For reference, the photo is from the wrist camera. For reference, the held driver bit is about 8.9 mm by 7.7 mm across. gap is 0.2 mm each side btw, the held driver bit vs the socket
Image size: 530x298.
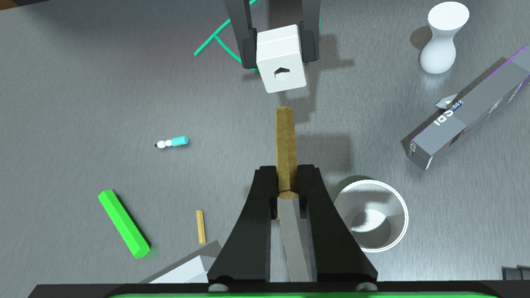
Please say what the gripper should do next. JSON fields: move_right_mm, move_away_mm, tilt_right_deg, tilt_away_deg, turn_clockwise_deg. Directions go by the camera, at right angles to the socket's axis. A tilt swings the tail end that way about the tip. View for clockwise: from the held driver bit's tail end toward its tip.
{"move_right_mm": 0.0, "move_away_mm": 0.0, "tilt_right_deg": 0, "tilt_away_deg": 0, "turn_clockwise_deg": -22}
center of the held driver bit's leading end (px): (284, 111)
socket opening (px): (282, 74)
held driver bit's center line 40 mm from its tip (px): (287, 189)
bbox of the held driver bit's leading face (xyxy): [276, 106, 291, 116]
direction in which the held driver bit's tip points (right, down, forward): [0.00, -0.82, 0.58]
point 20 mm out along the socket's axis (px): (283, 103)
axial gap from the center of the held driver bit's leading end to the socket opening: 25.2 mm
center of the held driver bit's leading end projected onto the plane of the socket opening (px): (282, 74)
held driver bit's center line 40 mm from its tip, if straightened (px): (287, 189)
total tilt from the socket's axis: 0 degrees
